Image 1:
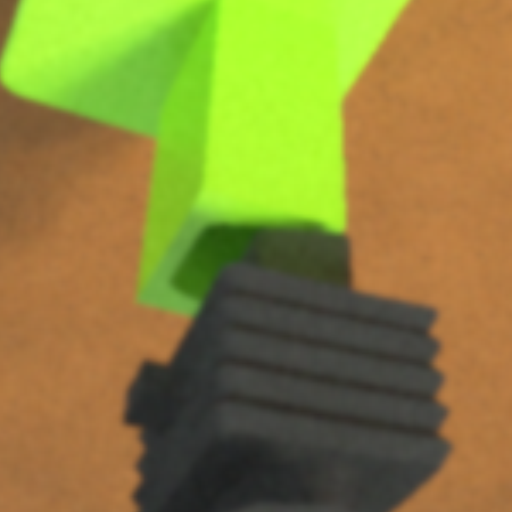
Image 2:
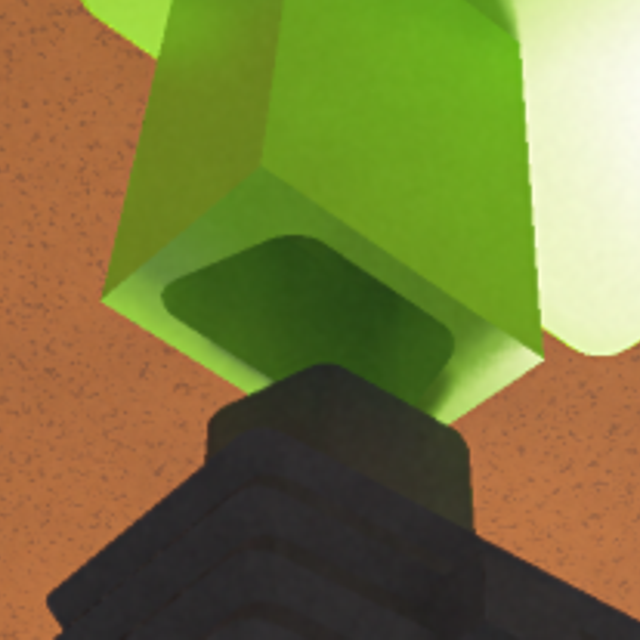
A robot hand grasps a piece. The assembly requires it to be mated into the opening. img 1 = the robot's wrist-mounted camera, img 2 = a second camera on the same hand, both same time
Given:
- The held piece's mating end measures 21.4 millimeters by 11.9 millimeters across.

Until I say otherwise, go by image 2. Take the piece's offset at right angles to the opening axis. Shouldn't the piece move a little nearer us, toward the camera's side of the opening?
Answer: Yes
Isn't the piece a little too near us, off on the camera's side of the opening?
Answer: No
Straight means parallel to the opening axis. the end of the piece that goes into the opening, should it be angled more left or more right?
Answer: right
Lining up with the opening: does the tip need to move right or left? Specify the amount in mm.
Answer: Left, 3.0 mm
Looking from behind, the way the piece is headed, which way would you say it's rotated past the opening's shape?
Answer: Counterclockwise.
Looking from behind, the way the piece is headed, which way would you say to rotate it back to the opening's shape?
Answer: Clockwise.
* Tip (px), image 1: (281, 269)
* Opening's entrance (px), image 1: (234, 268)
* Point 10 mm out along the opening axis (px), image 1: (230, 328)
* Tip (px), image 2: (353, 434)
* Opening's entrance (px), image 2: (322, 330)
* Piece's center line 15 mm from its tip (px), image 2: (354, 608)
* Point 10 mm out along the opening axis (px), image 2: (314, 434)
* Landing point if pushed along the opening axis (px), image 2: (355, 398)
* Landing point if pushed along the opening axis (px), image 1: (281, 248)
